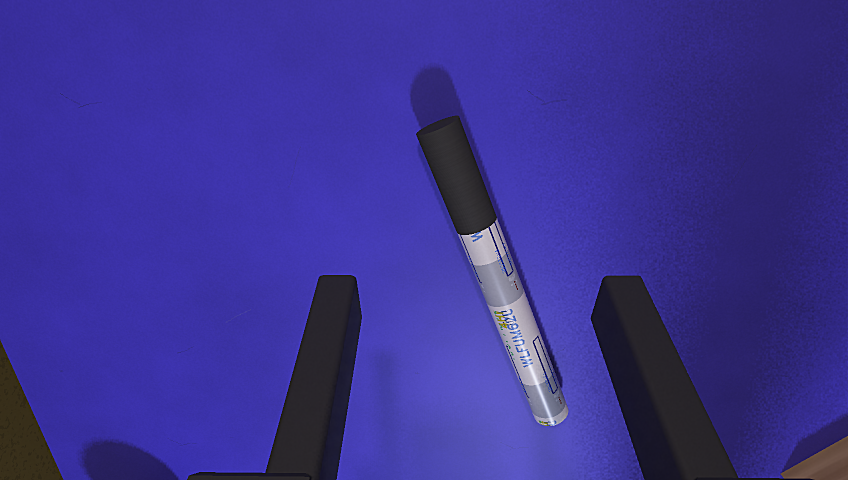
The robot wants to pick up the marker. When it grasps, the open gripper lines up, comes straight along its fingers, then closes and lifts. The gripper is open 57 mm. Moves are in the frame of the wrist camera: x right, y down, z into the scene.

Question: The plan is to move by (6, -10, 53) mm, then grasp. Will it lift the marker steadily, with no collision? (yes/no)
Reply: no
